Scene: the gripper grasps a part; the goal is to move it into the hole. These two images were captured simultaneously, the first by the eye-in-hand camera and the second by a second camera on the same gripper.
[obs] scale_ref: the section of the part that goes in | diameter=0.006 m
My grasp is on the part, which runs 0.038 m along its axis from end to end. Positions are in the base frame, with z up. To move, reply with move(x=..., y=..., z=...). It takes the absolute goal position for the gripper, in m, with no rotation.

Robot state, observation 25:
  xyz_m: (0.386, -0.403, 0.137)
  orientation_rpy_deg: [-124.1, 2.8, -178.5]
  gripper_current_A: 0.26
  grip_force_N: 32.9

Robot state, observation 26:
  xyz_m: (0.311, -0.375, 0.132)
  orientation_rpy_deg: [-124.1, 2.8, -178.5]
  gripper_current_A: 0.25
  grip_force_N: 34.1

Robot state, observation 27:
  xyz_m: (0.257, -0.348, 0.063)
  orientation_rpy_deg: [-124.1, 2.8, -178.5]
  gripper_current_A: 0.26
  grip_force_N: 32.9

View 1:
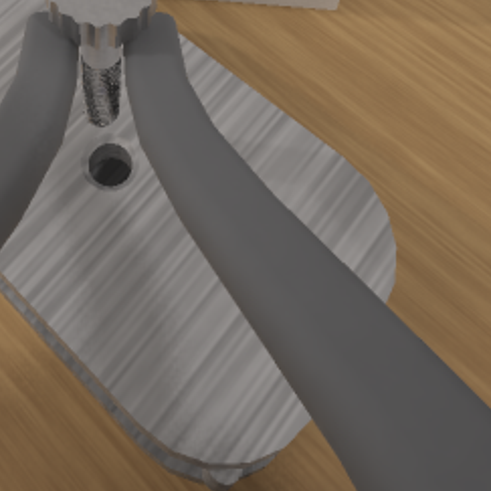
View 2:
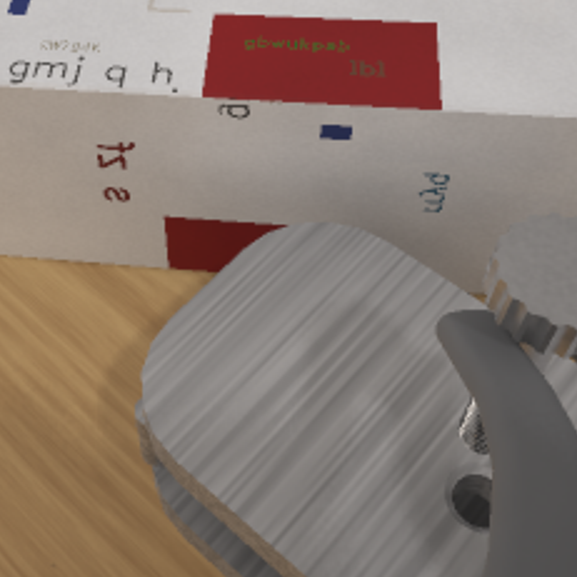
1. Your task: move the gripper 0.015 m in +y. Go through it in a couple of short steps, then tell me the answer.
Now at (0.257, -0.348, 0.063)
Move by (0.000, 0.015, 0.000)
x: 0.257 + 0.000 = 0.257
y: -0.348 + 0.015 = -0.333
z: 0.063 + 0.000 = 0.063
Answer: move(x=0.257, y=-0.333, z=0.063)
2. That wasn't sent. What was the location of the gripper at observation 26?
(0.311, -0.375, 0.132)
